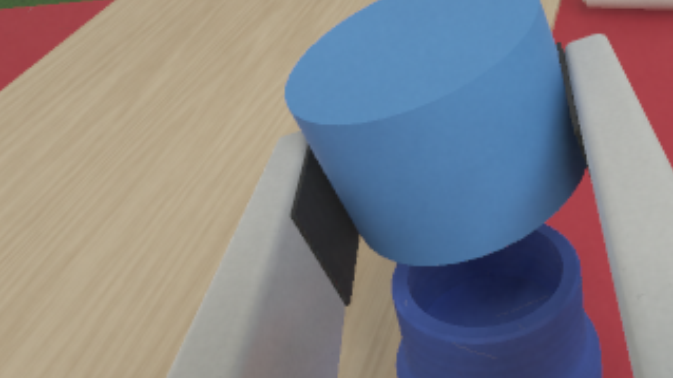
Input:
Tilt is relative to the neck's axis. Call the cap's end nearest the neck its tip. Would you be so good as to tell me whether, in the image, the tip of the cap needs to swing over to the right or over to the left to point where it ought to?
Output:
It needs to swing 13° over to the left.
